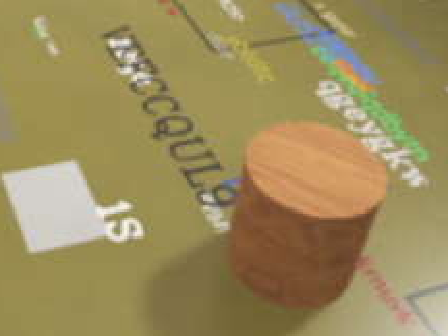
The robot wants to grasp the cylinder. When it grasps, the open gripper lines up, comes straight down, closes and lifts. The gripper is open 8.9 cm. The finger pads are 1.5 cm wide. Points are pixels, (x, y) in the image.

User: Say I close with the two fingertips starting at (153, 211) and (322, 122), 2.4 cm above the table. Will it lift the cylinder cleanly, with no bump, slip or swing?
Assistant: No.
